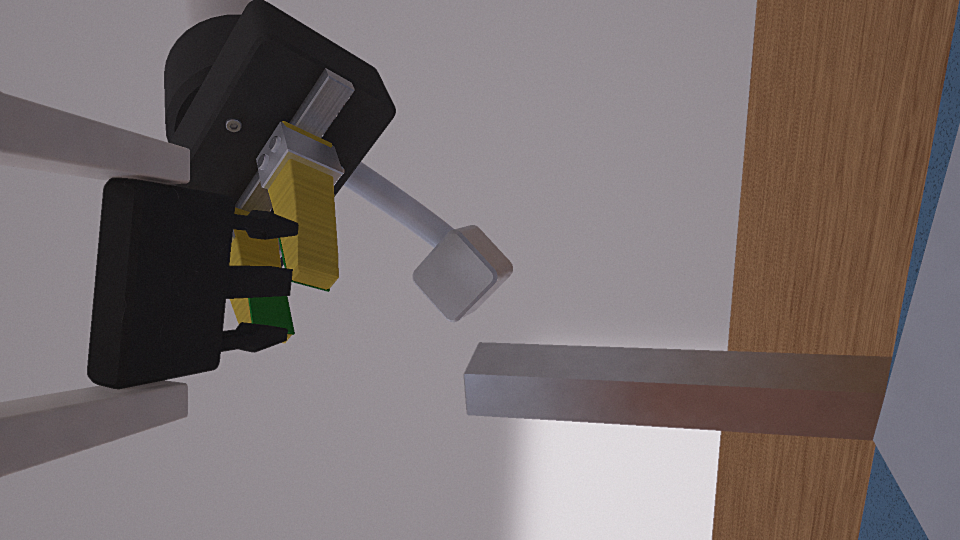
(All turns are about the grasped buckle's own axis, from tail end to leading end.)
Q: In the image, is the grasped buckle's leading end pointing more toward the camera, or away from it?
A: Away
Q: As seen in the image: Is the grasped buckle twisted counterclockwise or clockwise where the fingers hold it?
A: Clockwise
